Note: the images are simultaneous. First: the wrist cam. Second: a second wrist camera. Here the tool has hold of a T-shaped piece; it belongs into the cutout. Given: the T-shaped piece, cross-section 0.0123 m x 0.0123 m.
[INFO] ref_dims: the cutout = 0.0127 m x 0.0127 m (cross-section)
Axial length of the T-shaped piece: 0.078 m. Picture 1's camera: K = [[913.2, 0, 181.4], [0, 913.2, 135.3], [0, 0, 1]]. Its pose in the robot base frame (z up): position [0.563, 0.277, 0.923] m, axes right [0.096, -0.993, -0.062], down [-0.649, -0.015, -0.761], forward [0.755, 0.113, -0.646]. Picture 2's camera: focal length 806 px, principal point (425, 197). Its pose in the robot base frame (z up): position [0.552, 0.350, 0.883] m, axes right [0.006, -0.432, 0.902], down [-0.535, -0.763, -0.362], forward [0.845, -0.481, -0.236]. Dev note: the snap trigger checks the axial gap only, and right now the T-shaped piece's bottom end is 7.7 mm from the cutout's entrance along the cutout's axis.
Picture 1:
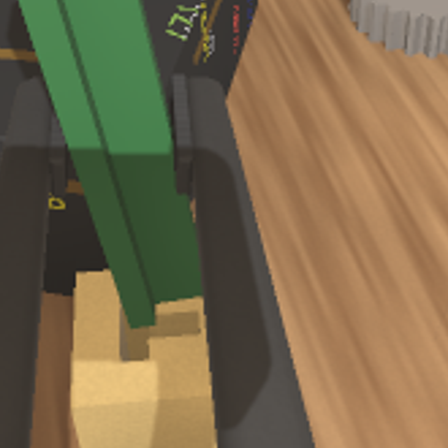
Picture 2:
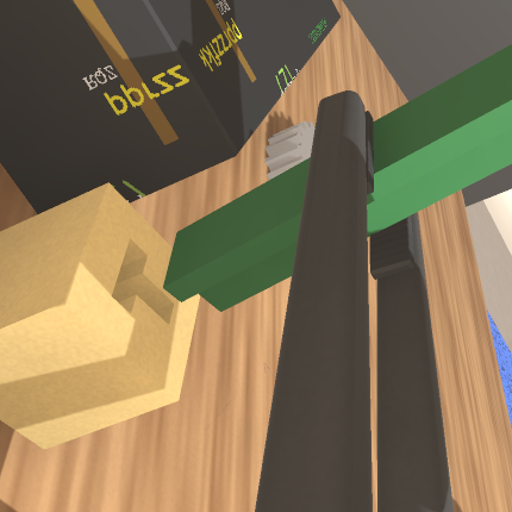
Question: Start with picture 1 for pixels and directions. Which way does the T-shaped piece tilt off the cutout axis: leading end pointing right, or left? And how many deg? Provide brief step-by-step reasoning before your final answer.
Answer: Leading end at (169, 293)
50 mm back along its center line: (92, 23)
If it were straight, that would be at (139, 18)
The difference has a component of 46.9 px left
At about 8.44 px/mm, that's 46.9 / 8.44 = 5.6 mm
Its rear end leans asin(5.6 / 50) = 6° that way, so its leading end points right
So: Right, 6°
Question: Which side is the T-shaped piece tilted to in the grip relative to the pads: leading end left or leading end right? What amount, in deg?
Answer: Right, 12°
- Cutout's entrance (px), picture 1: (159, 325)
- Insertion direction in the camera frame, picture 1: [0.06, 0.76, 0.65]
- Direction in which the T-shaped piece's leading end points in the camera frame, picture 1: [0.17, 0.75, 0.64]
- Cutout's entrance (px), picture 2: (147, 290)
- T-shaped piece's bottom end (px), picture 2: (195, 282)
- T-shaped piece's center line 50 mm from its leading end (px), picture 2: (465, 138)
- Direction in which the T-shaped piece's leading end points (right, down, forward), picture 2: [-0.85, 0.44, 0.30]
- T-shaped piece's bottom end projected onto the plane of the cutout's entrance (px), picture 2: (155, 298)
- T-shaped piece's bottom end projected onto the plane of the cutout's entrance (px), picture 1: (172, 324)
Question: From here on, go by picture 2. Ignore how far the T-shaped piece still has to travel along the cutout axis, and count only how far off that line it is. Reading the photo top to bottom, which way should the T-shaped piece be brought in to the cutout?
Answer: Toward the top
